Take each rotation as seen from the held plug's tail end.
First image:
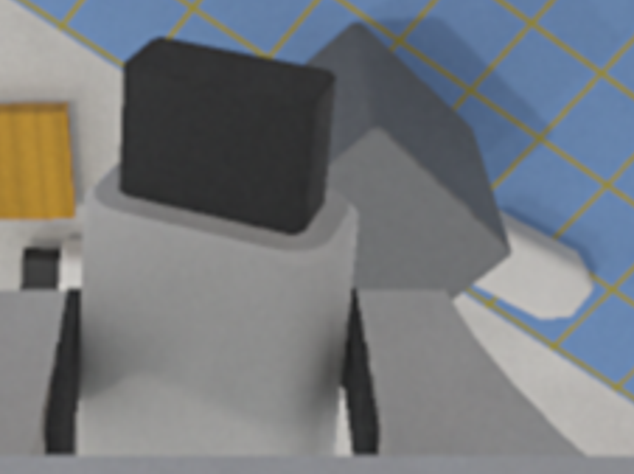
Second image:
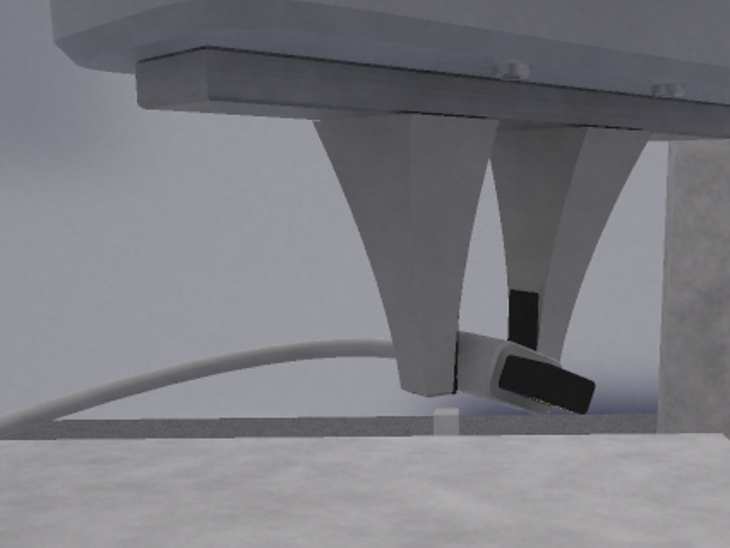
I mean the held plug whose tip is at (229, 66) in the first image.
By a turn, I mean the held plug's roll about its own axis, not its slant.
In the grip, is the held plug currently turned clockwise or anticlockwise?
Anticlockwise

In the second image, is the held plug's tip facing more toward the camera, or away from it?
Toward

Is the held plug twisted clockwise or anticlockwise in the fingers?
Anticlockwise
